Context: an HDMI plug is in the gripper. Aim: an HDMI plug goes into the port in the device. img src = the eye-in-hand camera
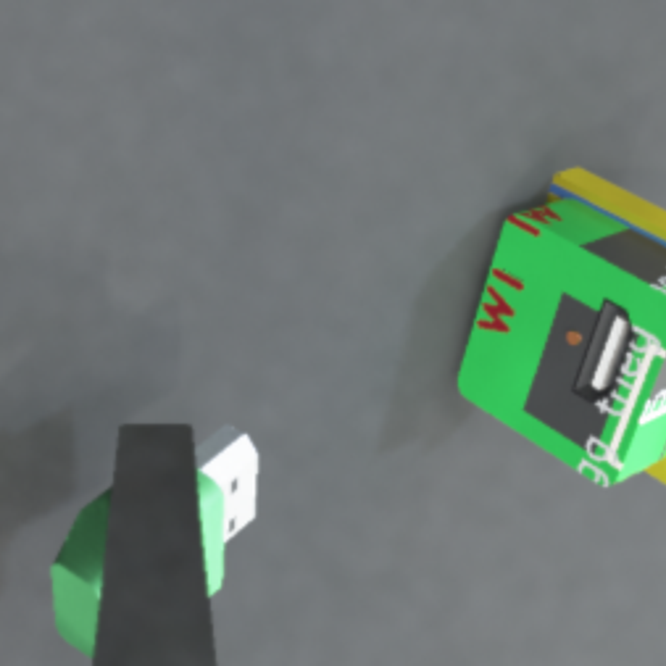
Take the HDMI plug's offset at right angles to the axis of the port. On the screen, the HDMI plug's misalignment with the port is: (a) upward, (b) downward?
(a) upward
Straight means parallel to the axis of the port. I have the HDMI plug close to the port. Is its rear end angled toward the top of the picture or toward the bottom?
Bottom
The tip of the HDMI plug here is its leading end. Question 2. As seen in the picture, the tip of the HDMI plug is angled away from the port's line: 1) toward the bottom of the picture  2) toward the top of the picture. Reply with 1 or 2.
2
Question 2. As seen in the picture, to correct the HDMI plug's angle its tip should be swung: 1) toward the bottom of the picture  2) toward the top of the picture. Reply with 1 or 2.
1
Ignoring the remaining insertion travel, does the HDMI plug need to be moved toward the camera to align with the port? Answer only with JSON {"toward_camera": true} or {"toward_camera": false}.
{"toward_camera": true}
